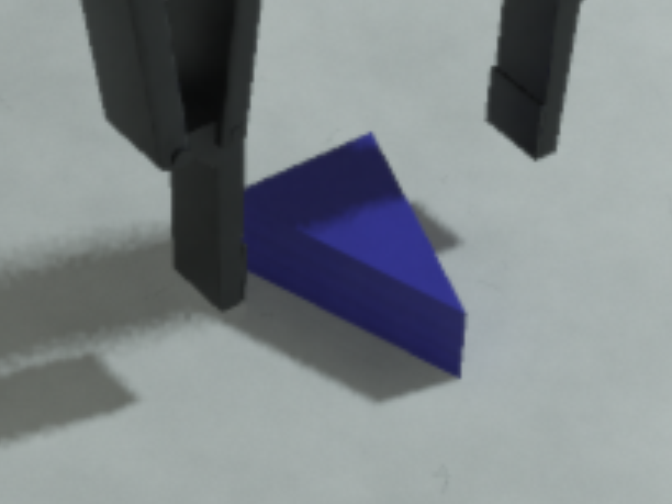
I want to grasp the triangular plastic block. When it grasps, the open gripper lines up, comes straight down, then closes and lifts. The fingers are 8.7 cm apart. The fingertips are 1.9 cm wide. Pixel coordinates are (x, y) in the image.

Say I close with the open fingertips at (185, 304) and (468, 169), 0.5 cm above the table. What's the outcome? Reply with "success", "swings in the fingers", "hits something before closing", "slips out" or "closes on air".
success
